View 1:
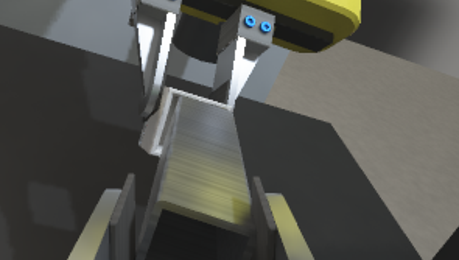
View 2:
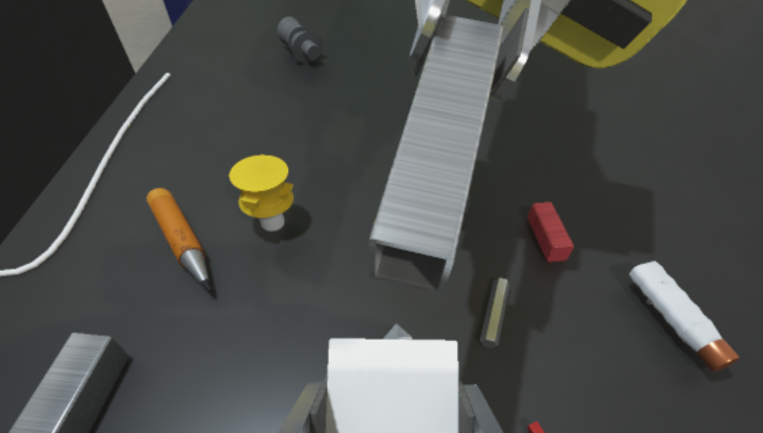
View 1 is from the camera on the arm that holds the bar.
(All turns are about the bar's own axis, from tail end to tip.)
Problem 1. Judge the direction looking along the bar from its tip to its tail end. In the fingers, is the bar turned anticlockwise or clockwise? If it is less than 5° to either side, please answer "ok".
Anticlockwise
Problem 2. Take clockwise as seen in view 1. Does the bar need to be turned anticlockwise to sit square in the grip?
Yes
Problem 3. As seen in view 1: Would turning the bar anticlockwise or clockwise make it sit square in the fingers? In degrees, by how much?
Anticlockwise, 18°
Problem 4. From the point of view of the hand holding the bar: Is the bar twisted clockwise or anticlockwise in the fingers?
Clockwise
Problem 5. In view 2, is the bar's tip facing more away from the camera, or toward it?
Toward
